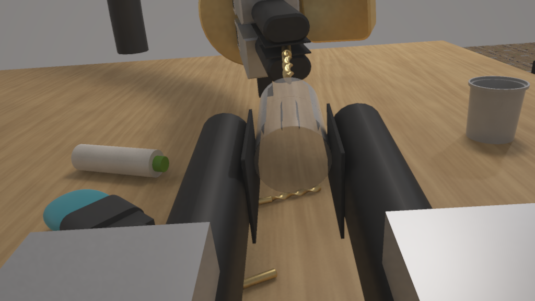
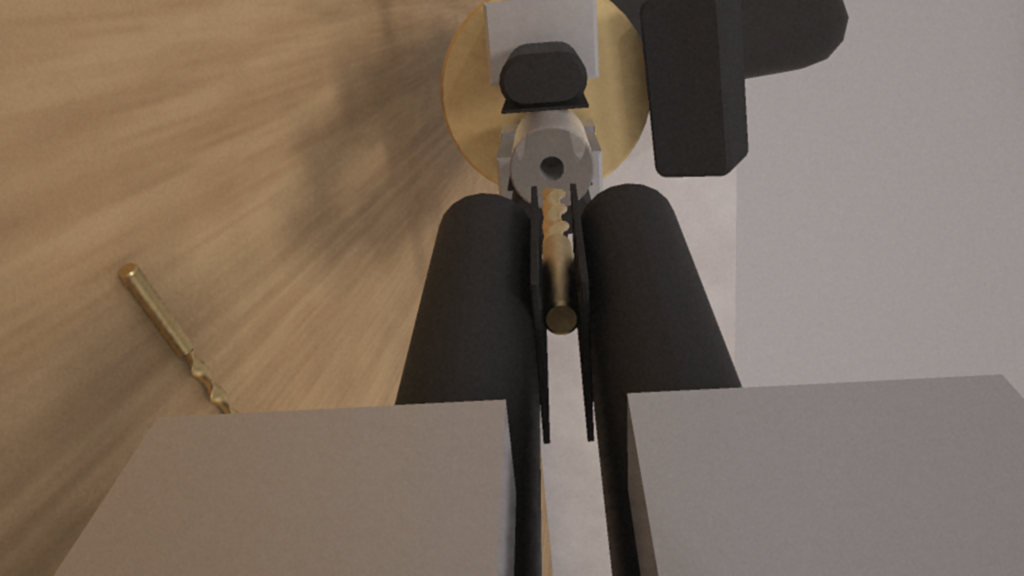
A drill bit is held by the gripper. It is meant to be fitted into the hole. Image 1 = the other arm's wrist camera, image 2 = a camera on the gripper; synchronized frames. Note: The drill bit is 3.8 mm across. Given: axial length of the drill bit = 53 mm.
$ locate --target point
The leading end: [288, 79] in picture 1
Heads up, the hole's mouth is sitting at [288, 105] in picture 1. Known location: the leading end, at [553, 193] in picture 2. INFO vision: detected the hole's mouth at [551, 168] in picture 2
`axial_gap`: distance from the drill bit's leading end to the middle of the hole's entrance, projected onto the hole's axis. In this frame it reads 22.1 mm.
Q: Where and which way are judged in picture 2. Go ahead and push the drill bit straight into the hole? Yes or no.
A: Yes. It's lined up and straight, so slide it straight in.
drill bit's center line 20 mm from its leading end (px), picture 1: [287, 61]
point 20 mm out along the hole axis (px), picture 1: [287, 81]
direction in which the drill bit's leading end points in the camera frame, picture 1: [-0.02, 0.48, -0.88]
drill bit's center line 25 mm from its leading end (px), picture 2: [556, 237]
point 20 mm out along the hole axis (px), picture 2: [553, 193]
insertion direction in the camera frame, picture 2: [0.03, -0.35, 0.94]
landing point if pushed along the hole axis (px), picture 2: [552, 166]
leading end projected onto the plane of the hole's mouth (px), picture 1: [290, 105]
